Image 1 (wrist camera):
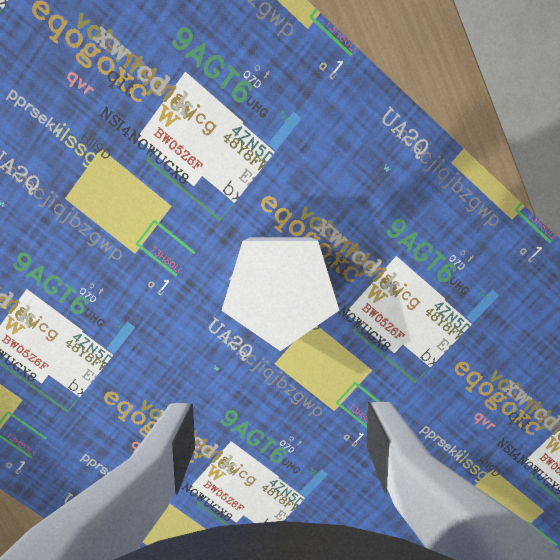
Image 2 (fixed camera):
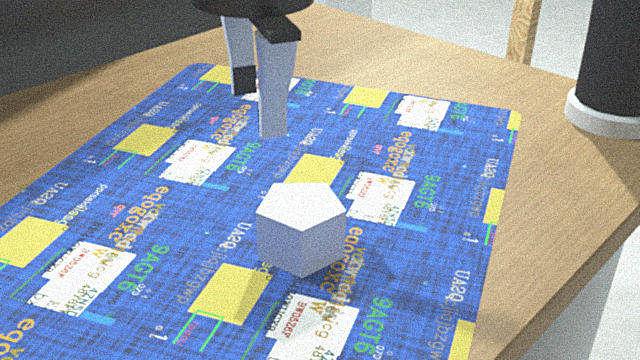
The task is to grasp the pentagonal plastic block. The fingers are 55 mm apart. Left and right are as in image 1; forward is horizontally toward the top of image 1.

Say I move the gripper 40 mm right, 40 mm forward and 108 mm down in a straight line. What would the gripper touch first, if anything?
The pentagonal plastic block
